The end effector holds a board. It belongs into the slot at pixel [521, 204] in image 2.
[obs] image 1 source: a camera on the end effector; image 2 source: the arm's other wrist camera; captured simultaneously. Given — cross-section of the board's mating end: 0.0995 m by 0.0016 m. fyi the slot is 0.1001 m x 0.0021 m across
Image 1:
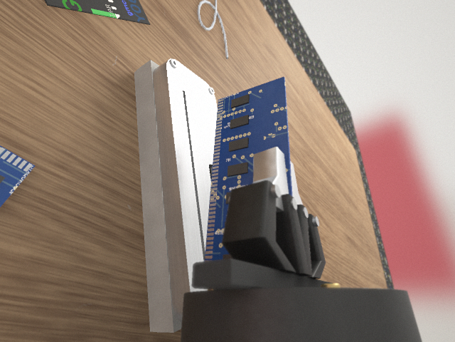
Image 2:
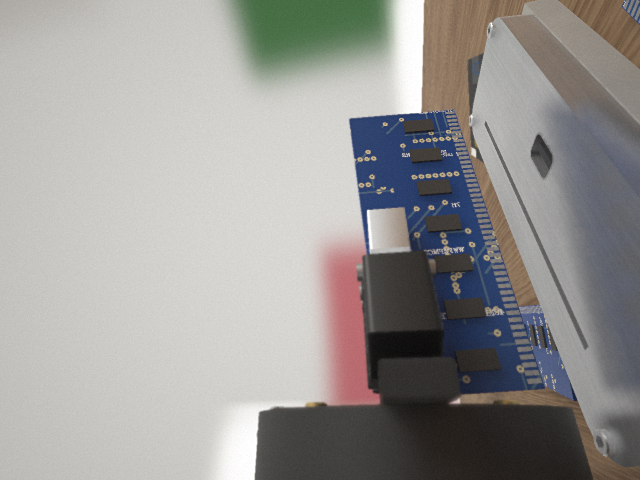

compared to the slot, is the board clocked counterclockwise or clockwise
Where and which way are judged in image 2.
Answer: clockwise

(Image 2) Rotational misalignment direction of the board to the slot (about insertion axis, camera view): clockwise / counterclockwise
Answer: clockwise

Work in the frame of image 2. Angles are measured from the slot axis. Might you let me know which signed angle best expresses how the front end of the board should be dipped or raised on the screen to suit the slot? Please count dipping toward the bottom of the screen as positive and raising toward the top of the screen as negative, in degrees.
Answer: +2°

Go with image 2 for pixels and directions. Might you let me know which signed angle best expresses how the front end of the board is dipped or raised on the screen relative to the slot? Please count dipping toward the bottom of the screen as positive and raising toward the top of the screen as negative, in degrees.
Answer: -2°

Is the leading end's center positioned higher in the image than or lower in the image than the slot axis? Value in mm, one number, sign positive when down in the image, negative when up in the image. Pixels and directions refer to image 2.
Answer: +5.4

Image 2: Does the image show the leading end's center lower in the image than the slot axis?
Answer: Yes

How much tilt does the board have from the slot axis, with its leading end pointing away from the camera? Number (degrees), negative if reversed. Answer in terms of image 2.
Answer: +6

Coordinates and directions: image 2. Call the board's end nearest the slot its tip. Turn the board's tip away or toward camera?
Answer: toward

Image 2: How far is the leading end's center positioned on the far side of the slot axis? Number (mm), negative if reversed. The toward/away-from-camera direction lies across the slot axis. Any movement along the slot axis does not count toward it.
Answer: -4.8

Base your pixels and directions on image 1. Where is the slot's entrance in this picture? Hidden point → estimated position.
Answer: (193, 169)

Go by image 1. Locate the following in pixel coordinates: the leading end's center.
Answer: (212, 176)

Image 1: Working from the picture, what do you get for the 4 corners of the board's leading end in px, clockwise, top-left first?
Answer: (217, 103), (218, 104), (205, 275), (202, 275)

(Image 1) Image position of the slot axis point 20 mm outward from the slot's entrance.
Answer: (224, 158)

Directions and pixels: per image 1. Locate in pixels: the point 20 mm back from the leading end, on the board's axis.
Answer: (247, 169)

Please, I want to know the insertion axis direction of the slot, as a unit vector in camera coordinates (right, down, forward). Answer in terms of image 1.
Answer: [-0.83, 0.28, 0.48]

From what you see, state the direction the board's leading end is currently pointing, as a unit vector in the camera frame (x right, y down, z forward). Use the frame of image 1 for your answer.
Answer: [-0.87, 0.17, 0.46]

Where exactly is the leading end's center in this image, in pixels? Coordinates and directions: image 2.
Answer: (490, 222)

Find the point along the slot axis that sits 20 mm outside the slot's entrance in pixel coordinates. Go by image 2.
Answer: (458, 207)

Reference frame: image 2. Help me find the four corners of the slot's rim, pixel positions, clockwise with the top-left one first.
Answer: (486, 122), (584, 338), (581, 342), (485, 127)

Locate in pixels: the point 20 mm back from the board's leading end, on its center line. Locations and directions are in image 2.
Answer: (427, 227)

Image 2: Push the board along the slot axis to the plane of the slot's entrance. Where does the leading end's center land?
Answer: (528, 220)

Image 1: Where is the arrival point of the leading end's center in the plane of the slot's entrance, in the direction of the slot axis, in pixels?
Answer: (194, 182)

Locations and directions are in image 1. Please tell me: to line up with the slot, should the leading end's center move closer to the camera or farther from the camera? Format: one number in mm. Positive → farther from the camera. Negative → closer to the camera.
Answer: +2.9

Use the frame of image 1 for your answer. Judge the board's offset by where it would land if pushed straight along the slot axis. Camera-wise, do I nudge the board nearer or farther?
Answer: farther
